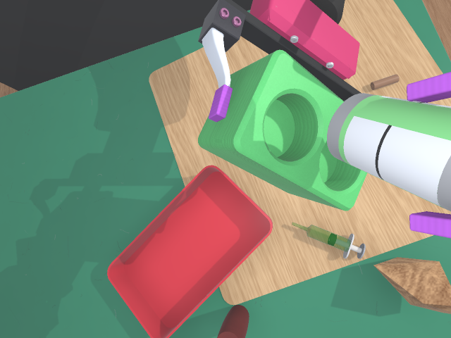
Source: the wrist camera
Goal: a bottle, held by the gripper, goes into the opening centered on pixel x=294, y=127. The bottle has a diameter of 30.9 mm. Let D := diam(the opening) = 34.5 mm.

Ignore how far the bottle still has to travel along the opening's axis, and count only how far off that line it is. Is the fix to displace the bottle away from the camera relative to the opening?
No
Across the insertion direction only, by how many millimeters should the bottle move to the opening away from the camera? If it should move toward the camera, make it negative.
-15.9 mm
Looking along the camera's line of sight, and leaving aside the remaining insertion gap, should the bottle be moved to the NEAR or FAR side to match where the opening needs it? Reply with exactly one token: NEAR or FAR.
NEAR
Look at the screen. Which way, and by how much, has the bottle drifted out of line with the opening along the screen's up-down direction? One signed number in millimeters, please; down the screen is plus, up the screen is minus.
+0.9 mm
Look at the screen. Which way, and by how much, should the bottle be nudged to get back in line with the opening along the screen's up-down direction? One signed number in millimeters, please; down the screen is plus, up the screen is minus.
-0.9 mm
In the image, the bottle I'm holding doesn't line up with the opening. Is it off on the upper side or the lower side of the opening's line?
lower
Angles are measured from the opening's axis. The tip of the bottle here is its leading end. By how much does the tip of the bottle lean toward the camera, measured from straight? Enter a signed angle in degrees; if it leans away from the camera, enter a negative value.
-2°
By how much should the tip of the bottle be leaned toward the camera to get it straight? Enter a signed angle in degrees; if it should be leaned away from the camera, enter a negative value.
2°
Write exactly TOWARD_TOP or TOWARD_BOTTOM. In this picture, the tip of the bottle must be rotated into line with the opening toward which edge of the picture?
TOWARD_BOTTOM
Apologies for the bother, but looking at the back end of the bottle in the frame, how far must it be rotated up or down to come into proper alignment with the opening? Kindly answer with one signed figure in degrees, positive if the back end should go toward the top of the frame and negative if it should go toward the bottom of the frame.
+16°
